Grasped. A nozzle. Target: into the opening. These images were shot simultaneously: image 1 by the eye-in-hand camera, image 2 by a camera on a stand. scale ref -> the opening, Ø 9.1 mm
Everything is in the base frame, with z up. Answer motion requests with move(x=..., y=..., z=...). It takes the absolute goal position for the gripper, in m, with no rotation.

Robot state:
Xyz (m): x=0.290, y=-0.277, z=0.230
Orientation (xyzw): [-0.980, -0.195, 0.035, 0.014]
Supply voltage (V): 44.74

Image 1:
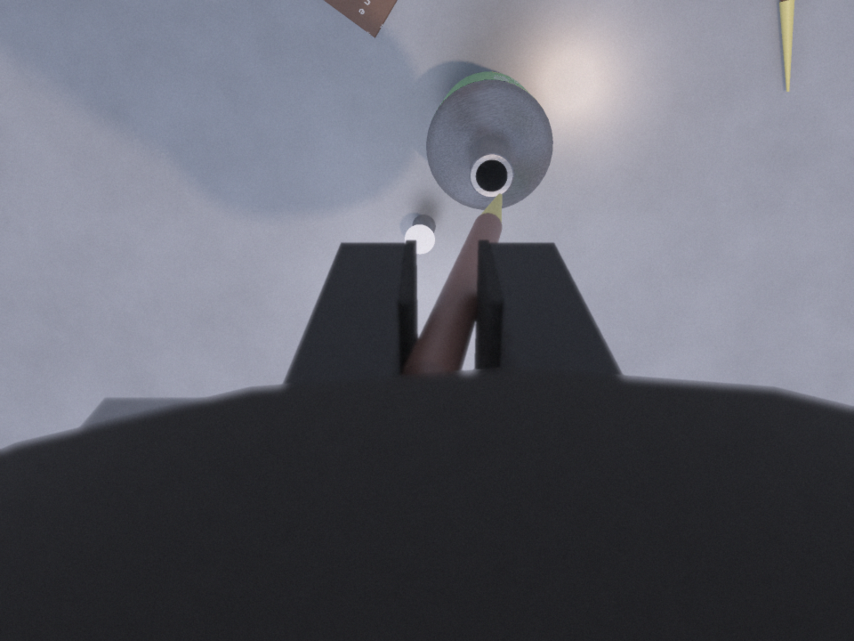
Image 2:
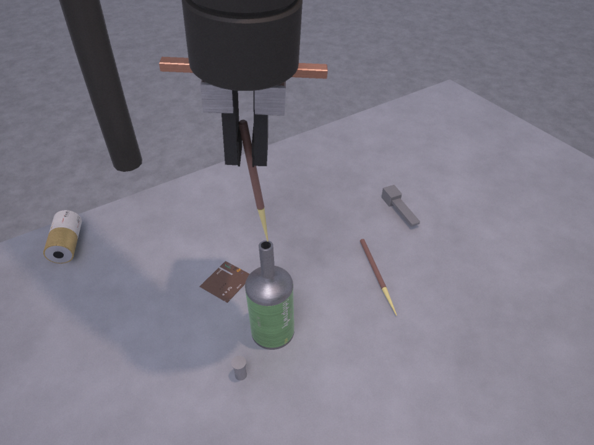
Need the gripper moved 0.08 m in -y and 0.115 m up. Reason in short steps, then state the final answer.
Now at x=0.290, y=-0.277, z=0.230
Move by x=0.000, y=-0.080, z=0.115
x: 0.290 + 0.000 = 0.290
y: -0.277 - 0.080 = -0.357
z: 0.230 + 0.115 = 0.345
Final answer: move(x=0.290, y=-0.357, z=0.345)
